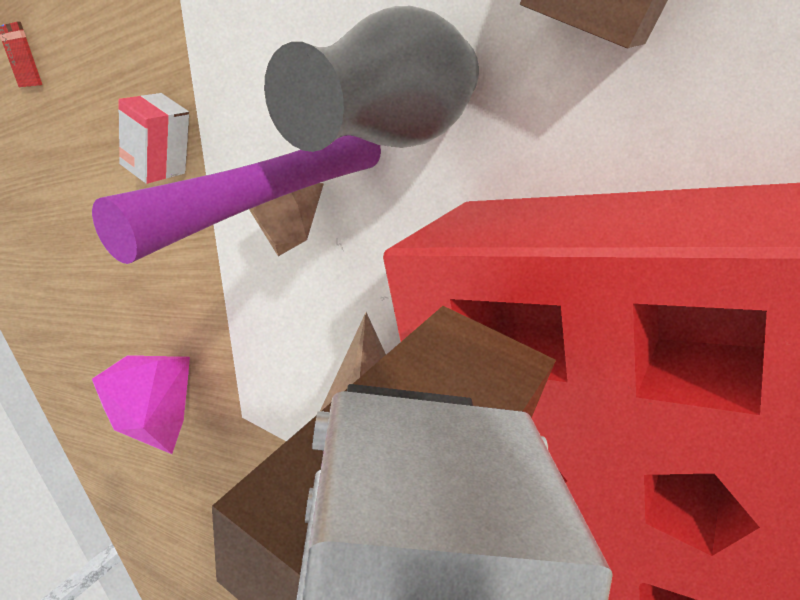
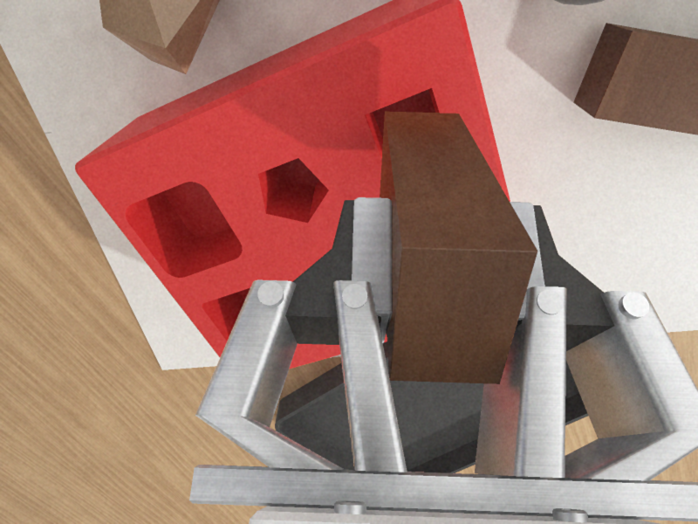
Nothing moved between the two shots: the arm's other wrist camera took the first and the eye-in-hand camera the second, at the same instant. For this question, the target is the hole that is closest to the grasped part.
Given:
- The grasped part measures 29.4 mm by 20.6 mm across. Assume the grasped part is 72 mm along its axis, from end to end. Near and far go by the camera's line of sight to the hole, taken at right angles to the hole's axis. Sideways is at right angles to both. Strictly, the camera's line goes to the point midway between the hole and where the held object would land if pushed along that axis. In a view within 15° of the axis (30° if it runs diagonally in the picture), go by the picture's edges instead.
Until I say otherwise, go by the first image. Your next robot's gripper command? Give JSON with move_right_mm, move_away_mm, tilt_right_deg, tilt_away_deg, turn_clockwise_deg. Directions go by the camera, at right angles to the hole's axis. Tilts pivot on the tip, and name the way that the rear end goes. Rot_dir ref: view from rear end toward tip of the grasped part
{"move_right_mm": -0.1, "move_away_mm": -0.1, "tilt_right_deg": 0, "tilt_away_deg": 0, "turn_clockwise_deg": -23}
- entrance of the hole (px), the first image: [506, 339]
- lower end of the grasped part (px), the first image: [486, 364]
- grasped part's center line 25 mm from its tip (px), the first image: [437, 422]
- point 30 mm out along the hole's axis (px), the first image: [454, 401]
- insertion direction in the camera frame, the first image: [0.53, -0.40, 0.74]
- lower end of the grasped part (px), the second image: [416, 162]
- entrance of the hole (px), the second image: [413, 146]
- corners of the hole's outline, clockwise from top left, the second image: [364, 115], [431, 87], [458, 176], [396, 198]
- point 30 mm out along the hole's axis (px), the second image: [423, 186]
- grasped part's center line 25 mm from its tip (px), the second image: [425, 200]
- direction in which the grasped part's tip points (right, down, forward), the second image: [0.03, -0.56, 0.83]
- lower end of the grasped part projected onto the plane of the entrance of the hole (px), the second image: [412, 146]
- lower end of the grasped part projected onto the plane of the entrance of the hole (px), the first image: [506, 339]
